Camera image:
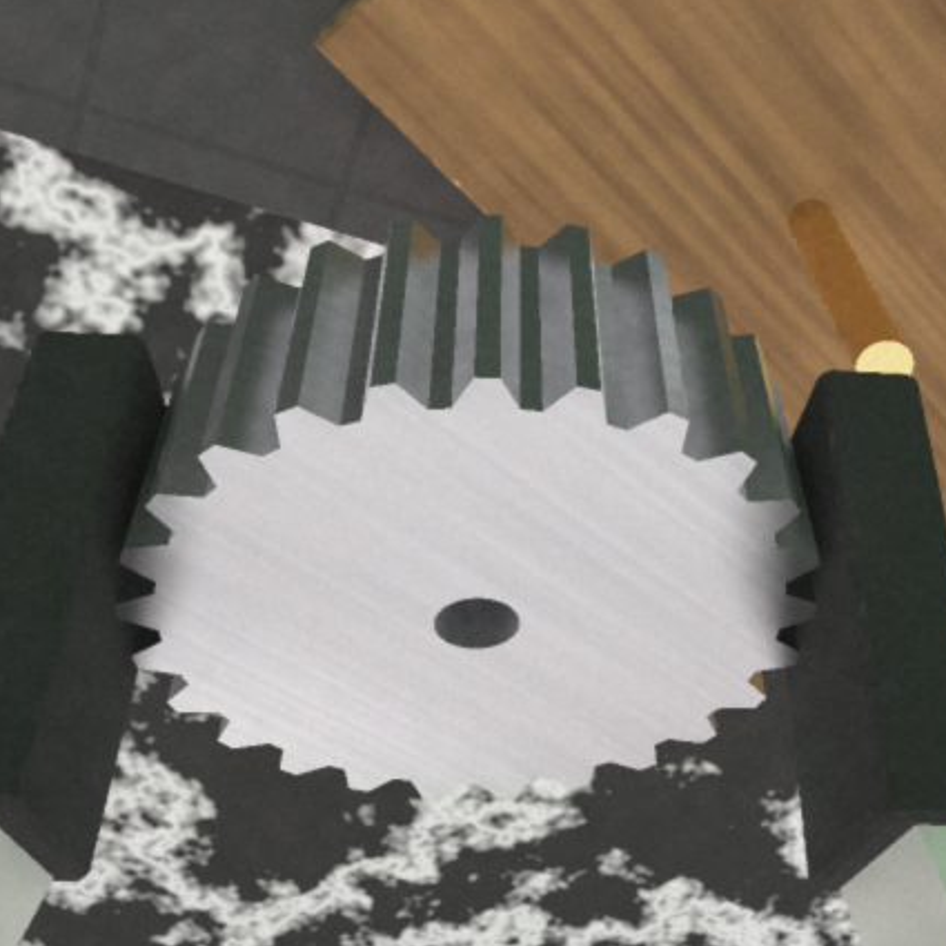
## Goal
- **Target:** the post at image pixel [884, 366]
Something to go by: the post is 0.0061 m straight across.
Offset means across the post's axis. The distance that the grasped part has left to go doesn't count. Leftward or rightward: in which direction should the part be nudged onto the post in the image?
Rightward
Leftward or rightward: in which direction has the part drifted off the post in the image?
Leftward
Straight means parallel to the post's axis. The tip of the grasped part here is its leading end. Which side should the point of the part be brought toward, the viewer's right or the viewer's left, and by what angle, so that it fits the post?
The viewer's left, 3°
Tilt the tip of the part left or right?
Left
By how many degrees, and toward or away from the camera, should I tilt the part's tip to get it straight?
13 degrees, away from the camera.
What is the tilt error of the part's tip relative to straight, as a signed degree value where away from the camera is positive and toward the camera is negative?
-13°
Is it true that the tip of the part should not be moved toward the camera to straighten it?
Yes
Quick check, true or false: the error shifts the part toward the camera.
True
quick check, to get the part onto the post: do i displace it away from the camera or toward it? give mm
away from the camera, 14.6 mm
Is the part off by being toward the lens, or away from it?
Toward the lens, 14.6 mm.
